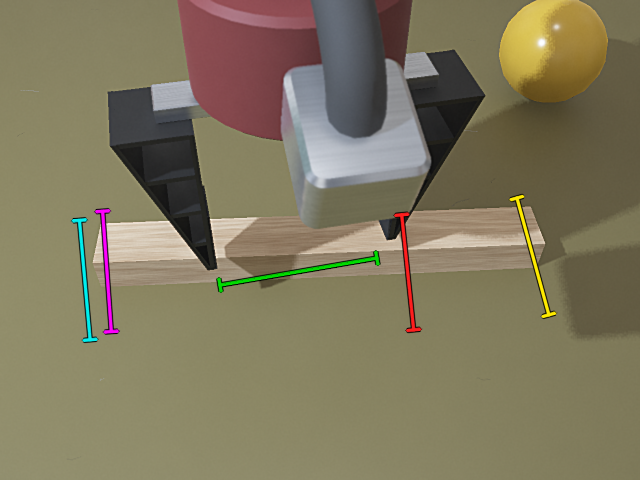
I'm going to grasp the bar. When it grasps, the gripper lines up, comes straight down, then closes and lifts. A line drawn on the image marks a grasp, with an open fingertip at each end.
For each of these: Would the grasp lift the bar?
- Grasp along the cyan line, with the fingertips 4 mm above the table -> No
